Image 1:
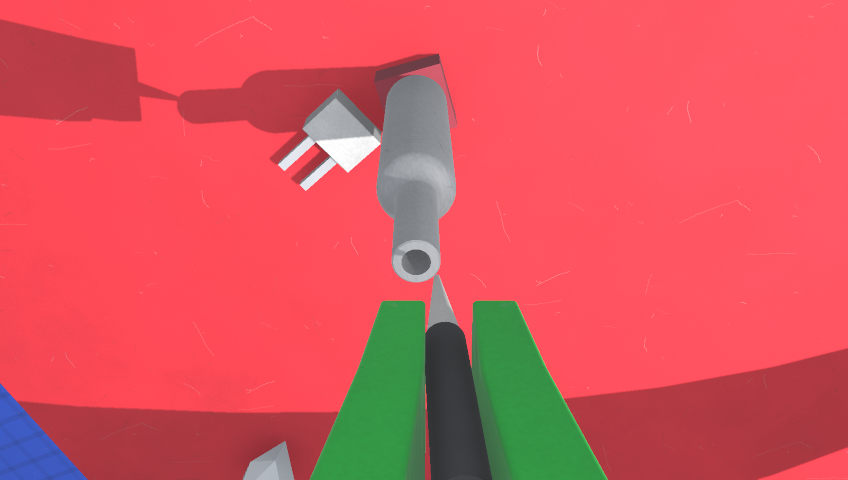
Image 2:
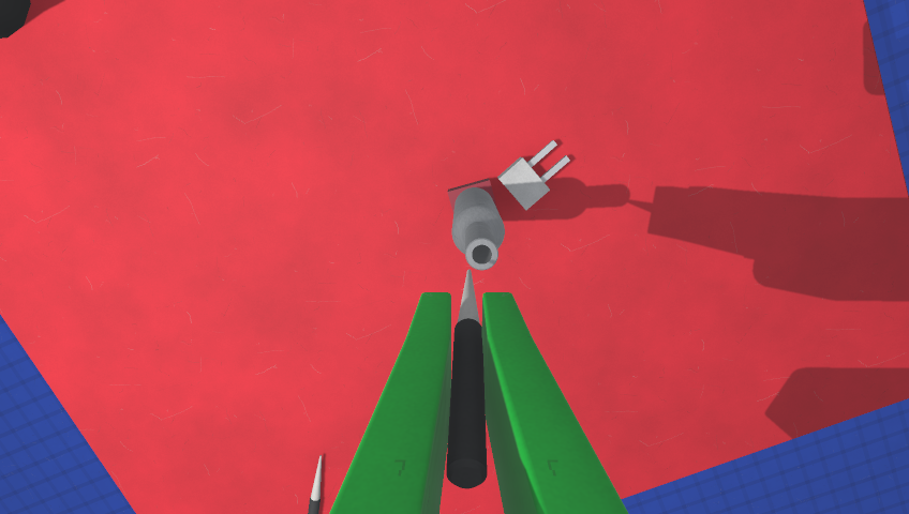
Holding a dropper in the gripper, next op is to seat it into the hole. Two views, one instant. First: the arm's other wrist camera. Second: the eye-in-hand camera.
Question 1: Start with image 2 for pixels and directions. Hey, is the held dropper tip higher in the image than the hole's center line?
no

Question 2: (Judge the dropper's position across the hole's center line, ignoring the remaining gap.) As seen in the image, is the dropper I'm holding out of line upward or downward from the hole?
downward

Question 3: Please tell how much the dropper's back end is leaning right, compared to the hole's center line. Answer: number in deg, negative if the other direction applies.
-1

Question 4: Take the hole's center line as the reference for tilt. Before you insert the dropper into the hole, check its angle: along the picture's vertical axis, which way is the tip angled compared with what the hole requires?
Up

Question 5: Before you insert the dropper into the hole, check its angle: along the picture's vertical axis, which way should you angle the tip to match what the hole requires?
Down
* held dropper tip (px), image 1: (436,277)
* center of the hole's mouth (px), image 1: (416,262)
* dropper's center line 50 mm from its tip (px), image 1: (449,378)
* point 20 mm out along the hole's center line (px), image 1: (416,308)
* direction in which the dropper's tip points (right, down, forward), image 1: [-0.03, -0.29, 0.96]
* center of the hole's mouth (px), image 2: (481,254)
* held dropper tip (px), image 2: (469,271)
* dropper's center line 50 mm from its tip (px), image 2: (468,363)
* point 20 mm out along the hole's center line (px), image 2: (484,269)
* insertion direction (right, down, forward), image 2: [0.02, -0.24, 0.97]
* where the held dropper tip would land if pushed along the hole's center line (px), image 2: (468,262)
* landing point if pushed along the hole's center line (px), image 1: (435,251)

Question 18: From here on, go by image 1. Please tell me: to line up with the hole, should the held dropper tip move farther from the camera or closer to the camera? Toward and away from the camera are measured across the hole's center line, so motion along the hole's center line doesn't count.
farther

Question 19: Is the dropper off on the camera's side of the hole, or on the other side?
the camera's side
